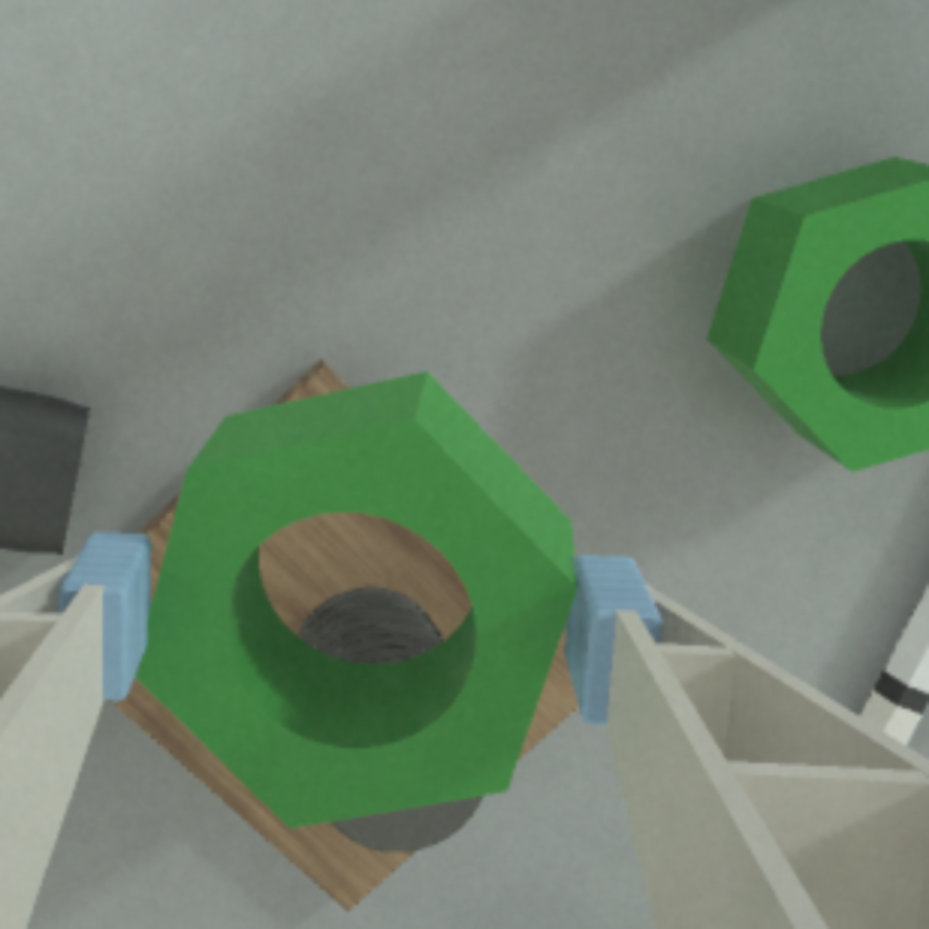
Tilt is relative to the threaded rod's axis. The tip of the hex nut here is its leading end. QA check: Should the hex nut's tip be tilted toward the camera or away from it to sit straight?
The tip should be tilted 4° toward the camera.
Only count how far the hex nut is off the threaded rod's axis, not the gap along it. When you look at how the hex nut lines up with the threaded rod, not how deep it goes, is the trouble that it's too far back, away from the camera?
No
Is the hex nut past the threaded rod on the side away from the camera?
No
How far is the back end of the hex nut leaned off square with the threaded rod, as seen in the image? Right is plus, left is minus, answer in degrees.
-12°
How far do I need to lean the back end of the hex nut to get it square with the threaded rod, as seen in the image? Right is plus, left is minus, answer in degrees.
12°
